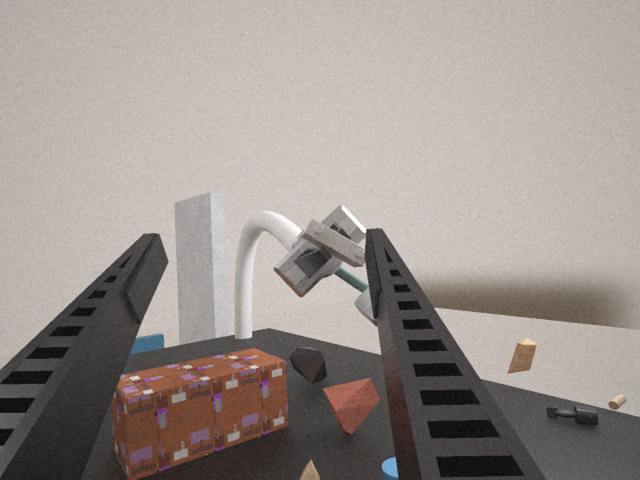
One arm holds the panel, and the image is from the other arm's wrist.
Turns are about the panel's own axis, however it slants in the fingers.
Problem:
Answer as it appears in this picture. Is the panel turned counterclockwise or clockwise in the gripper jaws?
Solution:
counterclockwise

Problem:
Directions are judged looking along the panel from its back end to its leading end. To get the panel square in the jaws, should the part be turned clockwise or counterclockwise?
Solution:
counterclockwise
